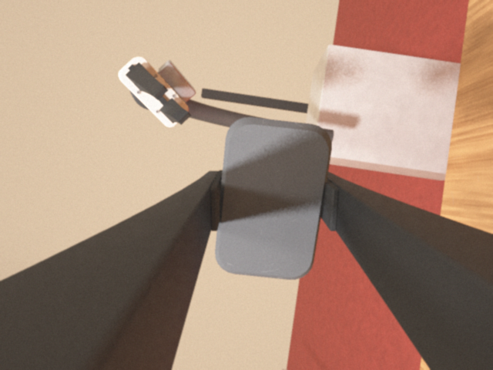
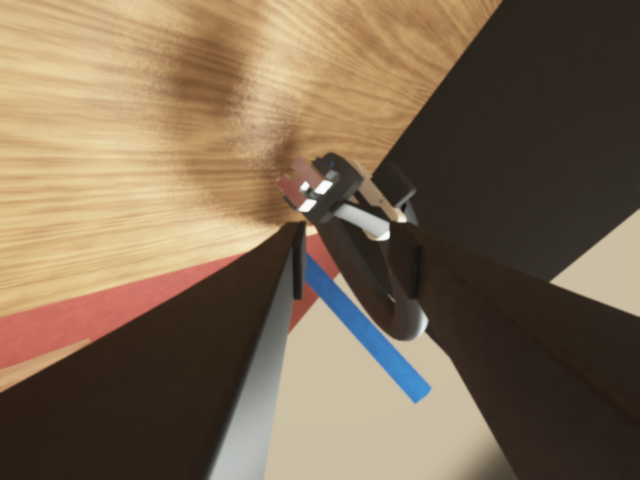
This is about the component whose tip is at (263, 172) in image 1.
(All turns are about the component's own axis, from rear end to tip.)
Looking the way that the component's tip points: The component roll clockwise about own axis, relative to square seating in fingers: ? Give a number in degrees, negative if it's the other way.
+6
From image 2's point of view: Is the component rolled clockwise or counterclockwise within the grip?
counterclockwise
